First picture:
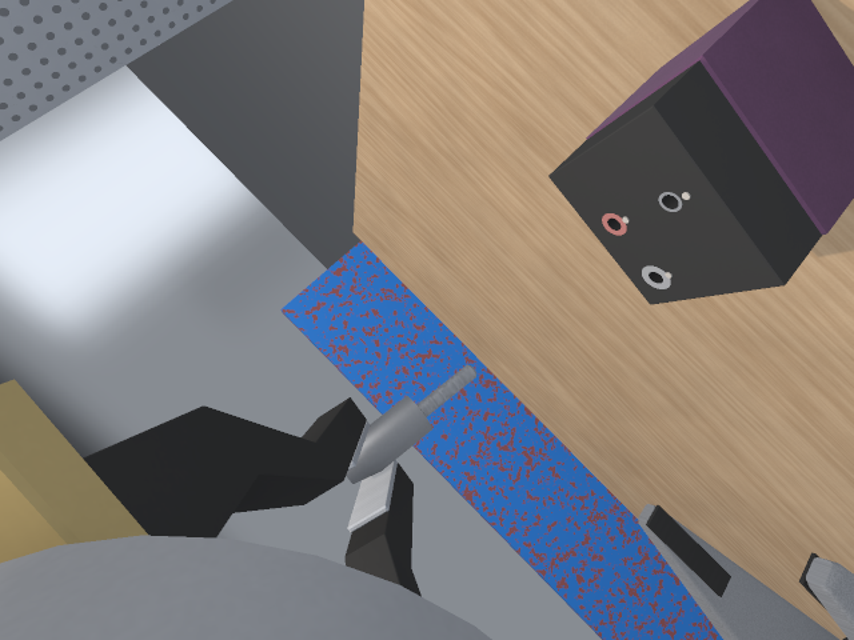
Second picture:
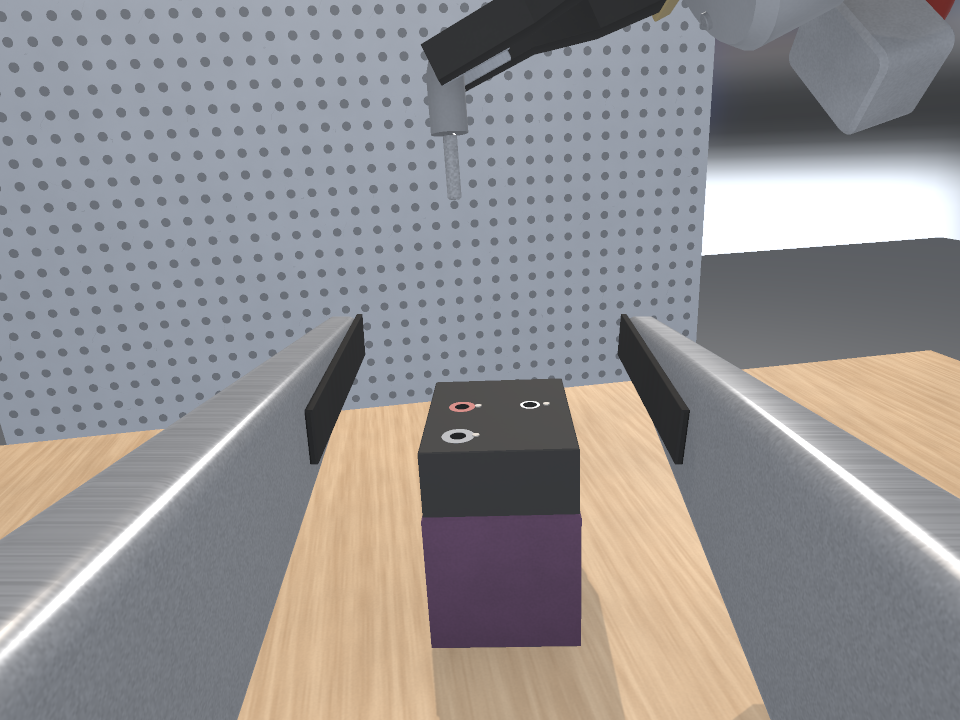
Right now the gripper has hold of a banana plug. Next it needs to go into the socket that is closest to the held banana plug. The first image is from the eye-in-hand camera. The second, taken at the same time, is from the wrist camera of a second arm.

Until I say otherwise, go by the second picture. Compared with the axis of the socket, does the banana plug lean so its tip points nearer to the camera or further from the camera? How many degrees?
7° nearer
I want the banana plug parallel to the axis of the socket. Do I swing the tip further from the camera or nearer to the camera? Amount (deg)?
7° further
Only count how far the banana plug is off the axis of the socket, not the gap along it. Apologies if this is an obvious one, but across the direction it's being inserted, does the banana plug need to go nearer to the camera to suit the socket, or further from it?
nearer
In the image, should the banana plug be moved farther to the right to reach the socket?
No
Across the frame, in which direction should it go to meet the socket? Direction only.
left
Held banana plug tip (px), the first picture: (473, 369)
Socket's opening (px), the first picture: (614, 224)
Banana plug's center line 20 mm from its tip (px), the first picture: (413, 417)
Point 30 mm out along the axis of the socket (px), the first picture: (552, 289)
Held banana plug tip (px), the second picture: (454, 199)
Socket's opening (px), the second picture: (462, 406)
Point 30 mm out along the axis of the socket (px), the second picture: (456, 314)
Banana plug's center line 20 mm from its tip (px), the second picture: (449, 126)
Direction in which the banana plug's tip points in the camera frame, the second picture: [0.07, 0.98, 0.19]
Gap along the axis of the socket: 64 mm
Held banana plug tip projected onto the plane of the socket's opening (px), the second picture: (466, 405)
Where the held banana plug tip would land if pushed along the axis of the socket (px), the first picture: (614, 220)
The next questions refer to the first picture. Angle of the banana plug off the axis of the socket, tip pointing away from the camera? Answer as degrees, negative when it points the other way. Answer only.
0
